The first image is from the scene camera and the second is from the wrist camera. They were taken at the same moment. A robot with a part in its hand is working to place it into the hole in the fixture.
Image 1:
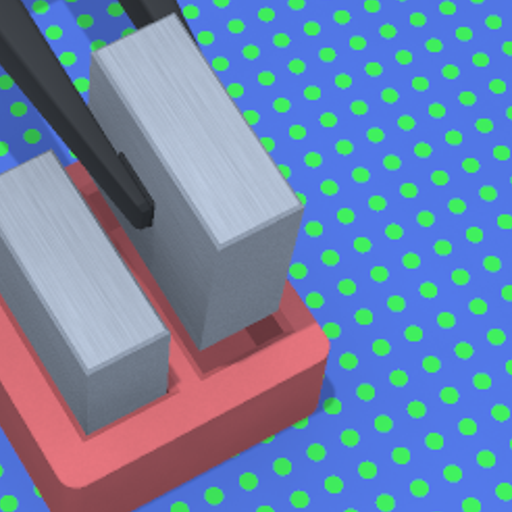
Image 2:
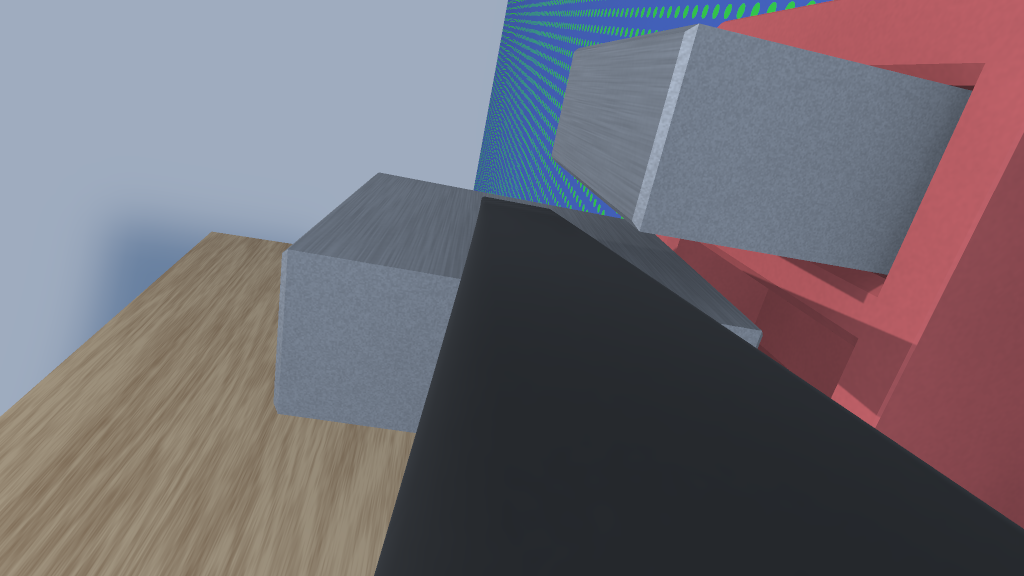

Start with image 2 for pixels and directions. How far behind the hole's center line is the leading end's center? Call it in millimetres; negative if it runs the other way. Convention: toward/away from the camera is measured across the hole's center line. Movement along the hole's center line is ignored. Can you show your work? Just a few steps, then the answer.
Image 2: leading end at (671, 319), hole at (714, 329)
Image 1: leading end at (179, 239), hole at (184, 258)
Let g be the gap along the axis, d the offset away from image 2's camera, and s the offset downward in image 2
s ≈ -0.6 mm
In image 2 it looks 7.6 mm out along the axis: 0.86 g + 0.5 d = 7.6
In image 1 it looks -1.6 mm across the axis (right is positive): 0.82 d + 0.57 s = -1.6
Solving: g = 9.7 mm, d = -1.5 mm
=> -1.5
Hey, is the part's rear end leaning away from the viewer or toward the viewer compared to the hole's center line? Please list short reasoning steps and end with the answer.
If it were straight, the part would be seen about 64° from end-on
It's seen about 67° from end-on
Its rear end leans 67 - 64 = 3° away from the viewer, so its leading end points toward the viewer
=> away
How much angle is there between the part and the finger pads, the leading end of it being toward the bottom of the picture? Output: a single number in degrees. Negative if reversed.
0
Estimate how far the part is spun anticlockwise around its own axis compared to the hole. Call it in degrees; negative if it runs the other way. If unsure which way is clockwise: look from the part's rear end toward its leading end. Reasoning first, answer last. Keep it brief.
Across its leading end, its midline runs from (655, 369) to (688, 267)
Matched to the hole, that would run from (655, 369) to (688, 267)
So it's rolled about 0°
=> 0
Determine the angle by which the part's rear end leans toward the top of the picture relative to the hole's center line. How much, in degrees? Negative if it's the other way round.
1
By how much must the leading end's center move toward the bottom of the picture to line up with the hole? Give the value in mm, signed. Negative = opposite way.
0.6
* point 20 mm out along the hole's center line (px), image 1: (187, 221)
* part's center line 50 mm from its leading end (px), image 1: (193, 148)
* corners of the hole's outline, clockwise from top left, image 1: (87, 191), (165, 152), (284, 328), (203, 371)
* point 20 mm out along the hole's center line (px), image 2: (614, 314)
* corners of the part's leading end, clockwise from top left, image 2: (645, 228), (762, 335), (711, 464), (621, 311)
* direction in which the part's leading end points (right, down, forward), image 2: [0.98, 0.17, 0.11]
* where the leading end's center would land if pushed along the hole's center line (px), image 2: (719, 327)
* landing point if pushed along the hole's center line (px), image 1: (178, 257)
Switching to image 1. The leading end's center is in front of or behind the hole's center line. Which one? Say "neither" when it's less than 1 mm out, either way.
neither
